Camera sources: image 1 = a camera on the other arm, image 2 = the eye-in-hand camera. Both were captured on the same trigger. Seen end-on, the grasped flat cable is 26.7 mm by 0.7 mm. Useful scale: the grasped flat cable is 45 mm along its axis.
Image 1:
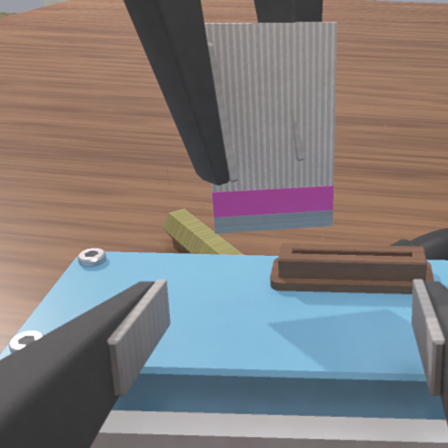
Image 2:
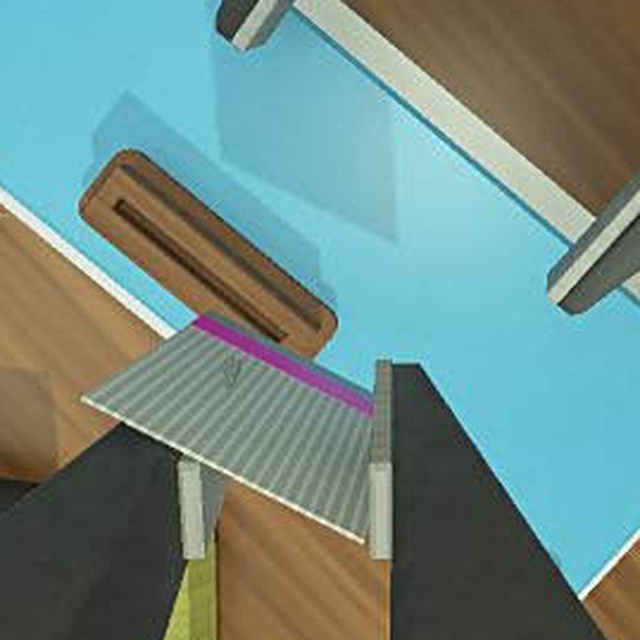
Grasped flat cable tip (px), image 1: [274, 229]
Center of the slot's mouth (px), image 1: [352, 252]
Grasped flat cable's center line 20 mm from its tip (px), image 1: [272, 144]
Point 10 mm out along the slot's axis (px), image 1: [353, 214]
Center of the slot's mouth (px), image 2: [199, 271]
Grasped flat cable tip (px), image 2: [303, 359]
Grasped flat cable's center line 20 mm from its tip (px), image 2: [275, 398]
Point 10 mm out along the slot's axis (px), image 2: [180, 280]
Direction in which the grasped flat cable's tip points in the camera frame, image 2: [0.07, -0.15, 0.99]
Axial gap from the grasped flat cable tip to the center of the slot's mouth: 6 mm
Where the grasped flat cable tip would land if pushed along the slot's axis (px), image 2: [309, 350]
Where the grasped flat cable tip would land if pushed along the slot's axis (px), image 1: [275, 253]
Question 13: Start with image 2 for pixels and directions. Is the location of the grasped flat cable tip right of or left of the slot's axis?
Right
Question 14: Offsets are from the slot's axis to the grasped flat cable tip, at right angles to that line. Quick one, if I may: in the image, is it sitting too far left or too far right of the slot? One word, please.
right
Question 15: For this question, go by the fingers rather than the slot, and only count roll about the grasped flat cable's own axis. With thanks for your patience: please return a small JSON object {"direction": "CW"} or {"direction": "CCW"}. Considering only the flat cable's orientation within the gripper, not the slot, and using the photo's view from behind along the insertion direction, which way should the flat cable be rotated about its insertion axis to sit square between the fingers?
{"direction": "CCW"}
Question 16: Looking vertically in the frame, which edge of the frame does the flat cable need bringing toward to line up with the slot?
The top edge
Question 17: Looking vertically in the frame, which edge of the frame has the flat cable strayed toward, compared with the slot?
The bottom edge
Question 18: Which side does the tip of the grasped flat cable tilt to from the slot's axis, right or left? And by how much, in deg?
1 deg right
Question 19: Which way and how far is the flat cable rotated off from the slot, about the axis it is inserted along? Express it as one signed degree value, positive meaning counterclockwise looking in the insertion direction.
+13°
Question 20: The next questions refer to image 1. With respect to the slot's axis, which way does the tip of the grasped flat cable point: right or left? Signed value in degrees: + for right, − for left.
-1
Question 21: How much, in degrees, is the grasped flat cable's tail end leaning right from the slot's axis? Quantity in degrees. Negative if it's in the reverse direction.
1
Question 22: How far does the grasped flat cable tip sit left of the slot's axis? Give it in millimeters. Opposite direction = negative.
18
